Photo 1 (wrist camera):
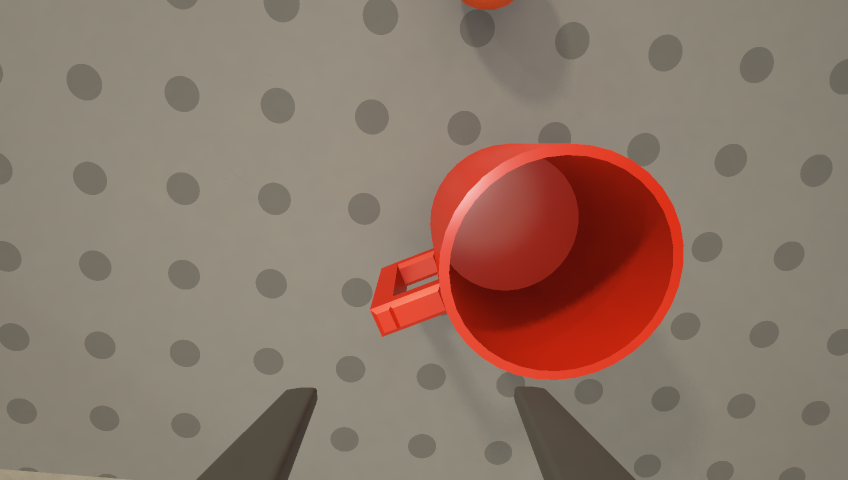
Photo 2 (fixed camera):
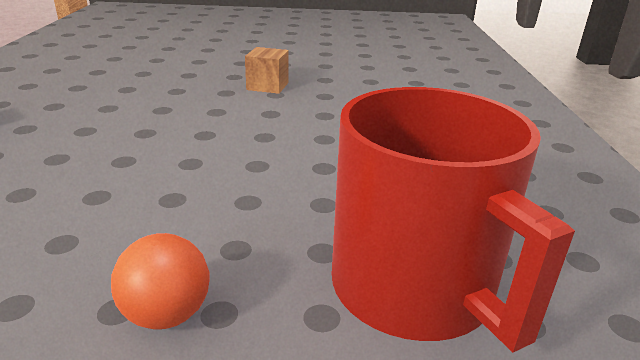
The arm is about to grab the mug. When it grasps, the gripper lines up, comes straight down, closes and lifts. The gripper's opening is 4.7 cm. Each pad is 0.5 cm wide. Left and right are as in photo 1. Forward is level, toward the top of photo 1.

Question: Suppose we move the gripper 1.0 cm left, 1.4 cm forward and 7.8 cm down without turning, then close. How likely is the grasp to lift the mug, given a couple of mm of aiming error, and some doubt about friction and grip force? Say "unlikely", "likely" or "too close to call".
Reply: too close to call
